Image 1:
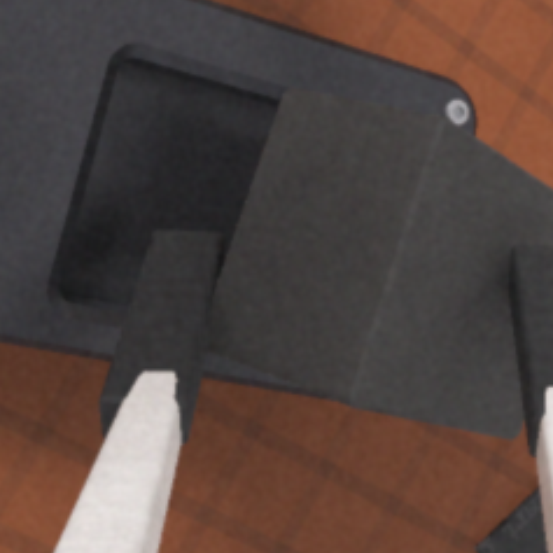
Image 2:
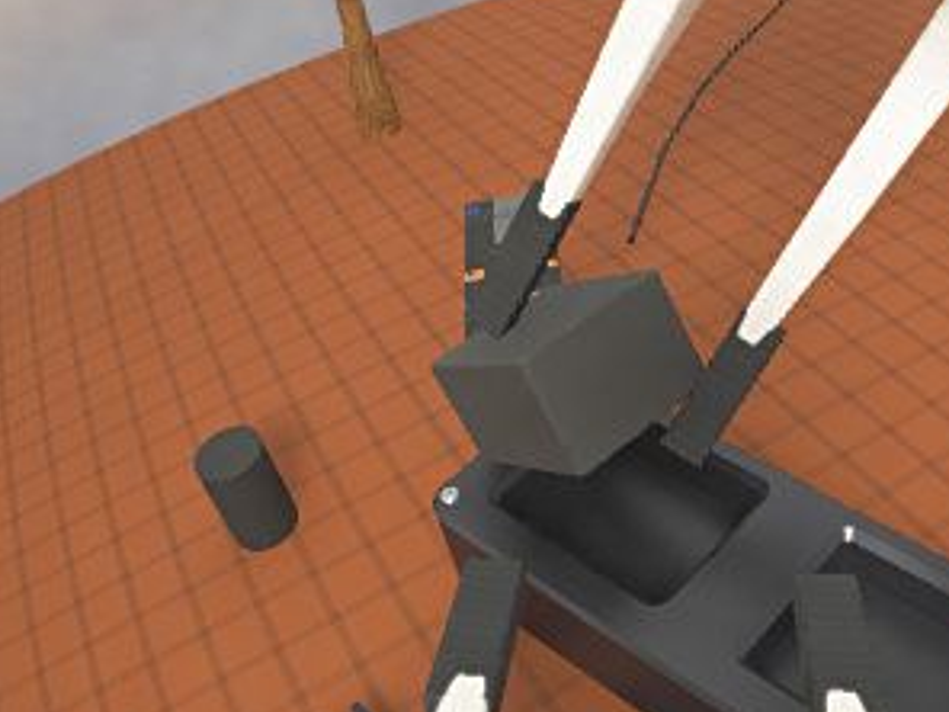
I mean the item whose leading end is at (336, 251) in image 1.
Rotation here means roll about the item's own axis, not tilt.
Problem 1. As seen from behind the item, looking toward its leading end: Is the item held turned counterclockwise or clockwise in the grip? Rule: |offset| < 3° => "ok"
Clockwise
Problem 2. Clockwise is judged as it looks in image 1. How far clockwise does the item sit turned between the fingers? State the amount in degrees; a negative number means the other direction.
+26.9
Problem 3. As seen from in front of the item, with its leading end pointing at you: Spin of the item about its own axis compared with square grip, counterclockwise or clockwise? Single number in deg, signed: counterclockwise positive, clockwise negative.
+26.9
